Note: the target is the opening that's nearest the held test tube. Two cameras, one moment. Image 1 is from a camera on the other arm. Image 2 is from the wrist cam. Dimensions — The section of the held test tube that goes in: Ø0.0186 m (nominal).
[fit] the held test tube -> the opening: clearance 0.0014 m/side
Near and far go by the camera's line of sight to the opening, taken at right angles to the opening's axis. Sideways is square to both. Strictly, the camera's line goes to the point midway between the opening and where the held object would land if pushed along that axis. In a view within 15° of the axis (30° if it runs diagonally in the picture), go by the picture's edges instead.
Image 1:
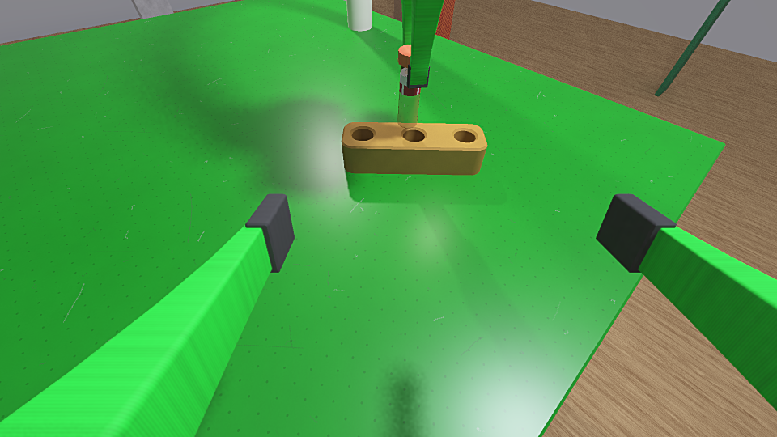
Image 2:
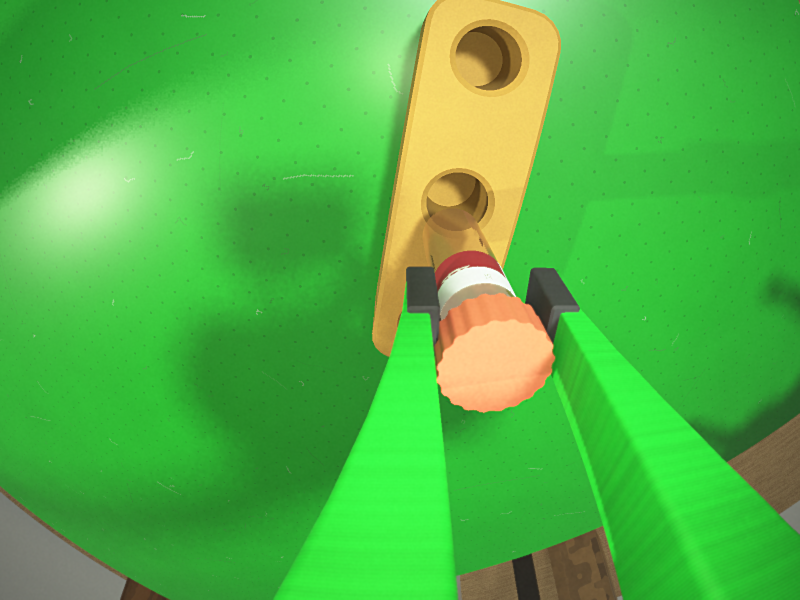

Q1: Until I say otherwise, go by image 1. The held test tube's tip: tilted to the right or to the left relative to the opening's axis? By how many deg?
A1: 0 degrees
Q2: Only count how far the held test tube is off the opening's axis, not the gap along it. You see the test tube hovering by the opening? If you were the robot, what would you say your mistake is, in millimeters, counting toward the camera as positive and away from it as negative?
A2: -1.5 mm
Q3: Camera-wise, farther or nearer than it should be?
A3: Farther
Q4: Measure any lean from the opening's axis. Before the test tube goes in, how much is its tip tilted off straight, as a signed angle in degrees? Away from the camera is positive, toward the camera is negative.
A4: +2°
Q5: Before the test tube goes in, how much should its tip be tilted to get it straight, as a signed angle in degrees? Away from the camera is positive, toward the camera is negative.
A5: -2°
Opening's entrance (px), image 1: [414, 134]
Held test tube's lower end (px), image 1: [407, 123]
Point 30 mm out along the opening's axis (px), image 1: [416, 105]
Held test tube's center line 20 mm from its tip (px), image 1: [408, 104]
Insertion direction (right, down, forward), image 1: [-0.02, 0.66, 0.75]
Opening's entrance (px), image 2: [458, 204]
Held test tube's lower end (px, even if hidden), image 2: [450, 234]
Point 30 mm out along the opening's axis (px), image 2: [471, 238]
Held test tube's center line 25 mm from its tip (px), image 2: [463, 270]
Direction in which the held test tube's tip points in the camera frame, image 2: [-0.03, -0.52, 0.85]
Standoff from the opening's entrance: 10.6 mm
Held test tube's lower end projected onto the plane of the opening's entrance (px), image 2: [447, 222]
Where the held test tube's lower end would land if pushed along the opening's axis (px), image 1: [406, 132]
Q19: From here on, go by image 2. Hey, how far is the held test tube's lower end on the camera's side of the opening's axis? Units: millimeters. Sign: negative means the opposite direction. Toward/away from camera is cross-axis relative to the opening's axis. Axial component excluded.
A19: -5.2
